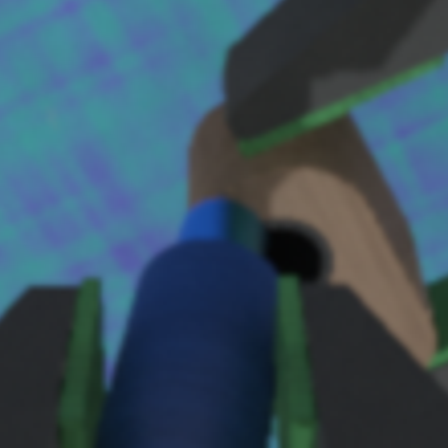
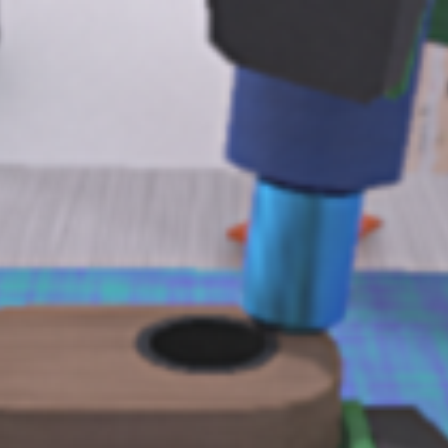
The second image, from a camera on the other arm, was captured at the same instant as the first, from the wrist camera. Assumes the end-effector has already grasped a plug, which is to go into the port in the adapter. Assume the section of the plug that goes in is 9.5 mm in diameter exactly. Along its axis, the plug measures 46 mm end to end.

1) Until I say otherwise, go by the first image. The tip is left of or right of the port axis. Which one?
left
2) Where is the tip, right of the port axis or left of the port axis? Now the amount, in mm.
left, 5.7 mm
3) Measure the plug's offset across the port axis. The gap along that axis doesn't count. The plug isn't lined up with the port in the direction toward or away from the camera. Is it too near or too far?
Too near
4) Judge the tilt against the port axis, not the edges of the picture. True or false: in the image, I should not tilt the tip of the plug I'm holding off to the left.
False
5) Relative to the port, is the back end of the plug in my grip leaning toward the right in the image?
No
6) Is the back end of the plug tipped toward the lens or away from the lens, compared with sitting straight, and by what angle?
Toward the lens, 3°
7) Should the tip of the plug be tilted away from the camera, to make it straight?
No
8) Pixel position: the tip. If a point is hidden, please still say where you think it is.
(224, 229)
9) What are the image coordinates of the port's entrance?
(278, 264)
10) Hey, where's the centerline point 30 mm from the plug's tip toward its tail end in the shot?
(191, 402)
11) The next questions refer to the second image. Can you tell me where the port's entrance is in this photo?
(207, 343)
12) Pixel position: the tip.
(290, 323)
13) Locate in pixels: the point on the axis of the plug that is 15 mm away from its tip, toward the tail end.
(314, 154)
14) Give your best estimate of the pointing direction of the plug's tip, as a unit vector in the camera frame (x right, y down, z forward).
[-0.10, 0.92, 0.39]
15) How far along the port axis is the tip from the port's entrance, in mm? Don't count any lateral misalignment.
0.6 mm
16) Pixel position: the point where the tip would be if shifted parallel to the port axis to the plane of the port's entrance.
(289, 329)
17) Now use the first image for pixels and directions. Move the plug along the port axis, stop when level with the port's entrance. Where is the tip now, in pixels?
(224, 226)
